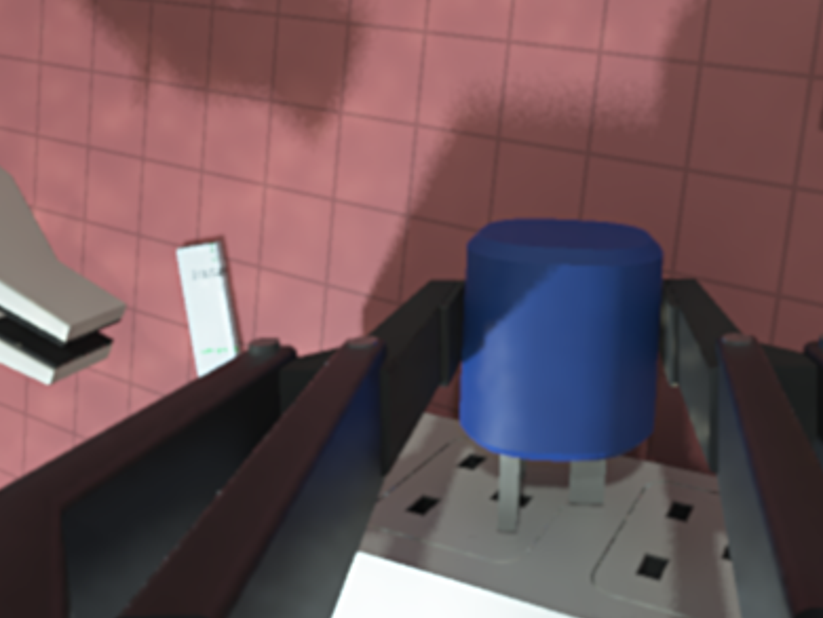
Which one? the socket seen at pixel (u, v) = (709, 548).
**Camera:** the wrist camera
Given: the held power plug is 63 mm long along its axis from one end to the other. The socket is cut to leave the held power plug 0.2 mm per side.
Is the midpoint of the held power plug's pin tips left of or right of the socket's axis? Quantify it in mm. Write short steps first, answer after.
Tip at [553, 499], socket at [709, 548]
Gap along the axis ≈ 1.4 mm
Pushed straight in, it lands at [553, 505]
Its miss has a component of 157.7 px left
Scale that way ≈ 4.49 px/mm
Offset = 157.7 / 4.49 = 35.1 mm
Answer: left, 35.1 mm
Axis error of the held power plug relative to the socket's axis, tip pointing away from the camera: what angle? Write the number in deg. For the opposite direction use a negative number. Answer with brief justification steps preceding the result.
Tip at [553, 499]
50 mm back along its center line: [564, 287]
If it were straight, that would be at [561, 288]
The difference has a component of 0.9 px away from the camera
At about 1.25 px/mm, that's 0.9 / 1.25 = 0.7 mm
Its back end leans asin(0.7 / 50) = 1° that way, so its tip points towards the camera
Answer: -1
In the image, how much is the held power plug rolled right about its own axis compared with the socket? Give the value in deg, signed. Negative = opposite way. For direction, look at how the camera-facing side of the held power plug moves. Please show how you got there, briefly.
Across its tip, its midline runs from [504, 497] to [603, 501]
Matched to the socket, that would run from [509, 487] to [600, 510]
So it's rolled about 21° right
Answer: 21
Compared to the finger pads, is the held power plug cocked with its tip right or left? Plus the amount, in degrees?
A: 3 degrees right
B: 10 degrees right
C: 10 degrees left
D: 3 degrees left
D
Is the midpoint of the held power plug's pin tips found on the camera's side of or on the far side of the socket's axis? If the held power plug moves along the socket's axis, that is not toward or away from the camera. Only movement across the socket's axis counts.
far side
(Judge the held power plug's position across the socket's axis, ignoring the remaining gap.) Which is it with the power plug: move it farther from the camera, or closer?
Move it closer to the camera, 12.2 mm.
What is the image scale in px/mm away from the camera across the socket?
2.9
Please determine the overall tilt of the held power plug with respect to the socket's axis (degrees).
1 degree
